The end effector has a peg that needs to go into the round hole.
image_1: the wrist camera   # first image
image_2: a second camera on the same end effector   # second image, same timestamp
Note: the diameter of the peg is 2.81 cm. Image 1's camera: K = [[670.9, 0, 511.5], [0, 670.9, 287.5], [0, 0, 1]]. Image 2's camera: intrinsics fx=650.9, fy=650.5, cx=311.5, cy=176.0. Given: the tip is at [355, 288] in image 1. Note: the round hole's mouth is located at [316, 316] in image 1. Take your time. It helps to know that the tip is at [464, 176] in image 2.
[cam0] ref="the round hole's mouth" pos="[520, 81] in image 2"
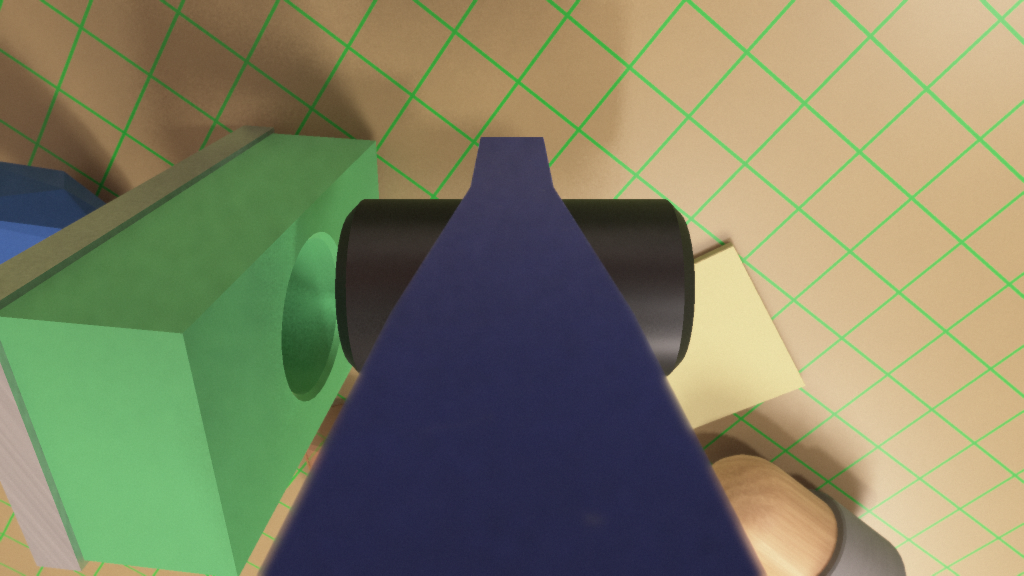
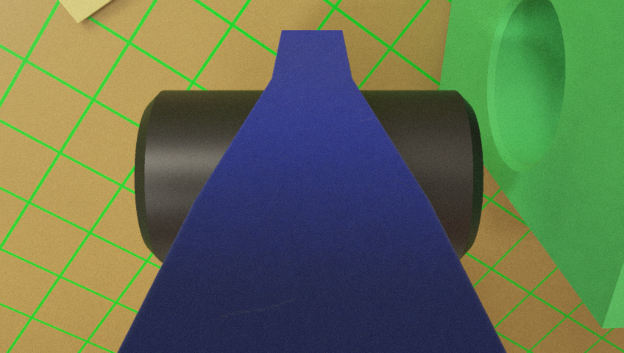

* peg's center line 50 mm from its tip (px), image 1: [670, 288]
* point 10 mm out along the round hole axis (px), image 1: [370, 321]
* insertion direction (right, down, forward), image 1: [-0.99, -0.08, 0.07]
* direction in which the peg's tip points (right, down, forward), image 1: [-1.00, 0.00, 0.00]
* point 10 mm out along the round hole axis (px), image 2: [464, 81]
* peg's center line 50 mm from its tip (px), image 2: [158, 176]
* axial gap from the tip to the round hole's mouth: 11.3 mm
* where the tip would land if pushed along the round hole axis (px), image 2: [530, 175]
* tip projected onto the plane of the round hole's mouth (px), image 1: [285, 282]
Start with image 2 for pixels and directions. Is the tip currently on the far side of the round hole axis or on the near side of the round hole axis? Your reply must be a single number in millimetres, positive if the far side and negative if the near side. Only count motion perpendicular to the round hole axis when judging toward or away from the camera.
-4.5
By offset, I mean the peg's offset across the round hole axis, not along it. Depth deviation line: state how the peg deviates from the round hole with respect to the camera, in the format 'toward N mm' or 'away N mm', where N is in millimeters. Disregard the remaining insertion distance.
toward 4.5 mm
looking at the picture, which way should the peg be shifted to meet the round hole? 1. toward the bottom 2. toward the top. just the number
2
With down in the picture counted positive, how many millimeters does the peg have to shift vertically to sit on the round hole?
-15.8 mm
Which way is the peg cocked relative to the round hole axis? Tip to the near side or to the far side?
near side
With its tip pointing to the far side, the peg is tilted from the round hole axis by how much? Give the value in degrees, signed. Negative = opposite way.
-6
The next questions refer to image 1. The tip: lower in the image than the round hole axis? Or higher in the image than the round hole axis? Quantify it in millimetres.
higher, 5.3 mm
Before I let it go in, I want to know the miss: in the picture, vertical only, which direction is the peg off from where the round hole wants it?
Up
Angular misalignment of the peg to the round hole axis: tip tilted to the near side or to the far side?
near side
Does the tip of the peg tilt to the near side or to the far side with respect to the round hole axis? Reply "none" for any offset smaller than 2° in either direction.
near side
